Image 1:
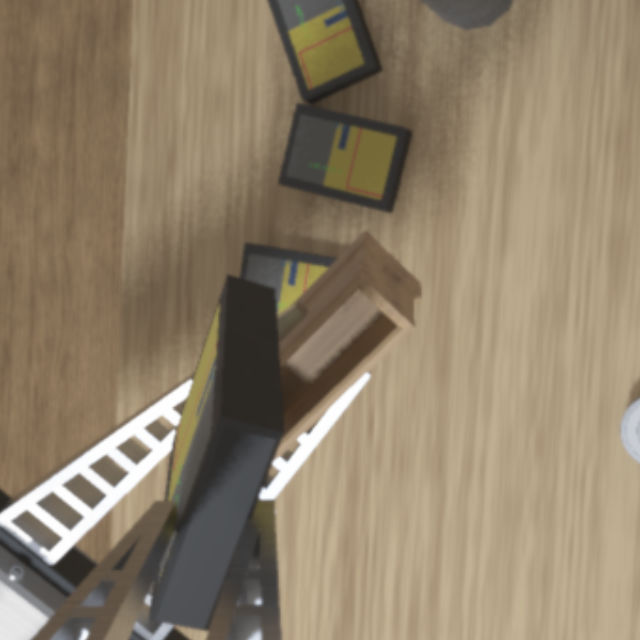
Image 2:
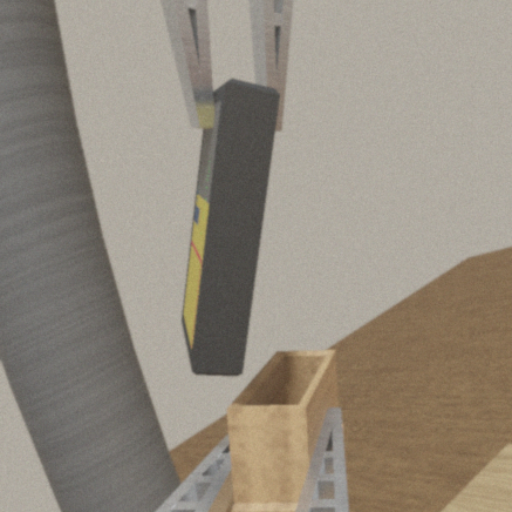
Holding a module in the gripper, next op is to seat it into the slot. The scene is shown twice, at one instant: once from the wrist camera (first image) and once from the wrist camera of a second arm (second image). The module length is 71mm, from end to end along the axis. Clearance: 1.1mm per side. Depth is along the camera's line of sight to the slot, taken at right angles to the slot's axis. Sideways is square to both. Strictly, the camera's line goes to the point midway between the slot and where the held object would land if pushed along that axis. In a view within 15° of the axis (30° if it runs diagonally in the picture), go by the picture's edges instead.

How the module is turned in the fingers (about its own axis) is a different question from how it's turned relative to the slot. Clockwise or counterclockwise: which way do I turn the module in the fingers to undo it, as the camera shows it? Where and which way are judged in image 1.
counterclockwise
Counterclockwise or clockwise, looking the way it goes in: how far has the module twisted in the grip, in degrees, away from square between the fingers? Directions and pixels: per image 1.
clockwise, 23 degrees
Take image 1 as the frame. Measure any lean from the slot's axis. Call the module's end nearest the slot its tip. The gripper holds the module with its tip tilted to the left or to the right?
The tip is tilted to the left.
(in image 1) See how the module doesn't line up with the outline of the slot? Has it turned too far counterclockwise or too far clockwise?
counterclockwise
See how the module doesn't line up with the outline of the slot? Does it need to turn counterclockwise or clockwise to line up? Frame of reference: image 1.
clockwise
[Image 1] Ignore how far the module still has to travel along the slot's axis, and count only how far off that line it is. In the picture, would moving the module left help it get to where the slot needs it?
No
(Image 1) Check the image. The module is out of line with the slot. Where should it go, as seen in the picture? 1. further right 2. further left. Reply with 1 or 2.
1
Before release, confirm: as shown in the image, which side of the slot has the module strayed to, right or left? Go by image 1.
Left
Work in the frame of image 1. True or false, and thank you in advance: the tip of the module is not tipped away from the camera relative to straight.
True
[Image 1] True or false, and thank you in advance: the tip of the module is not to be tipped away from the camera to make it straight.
False
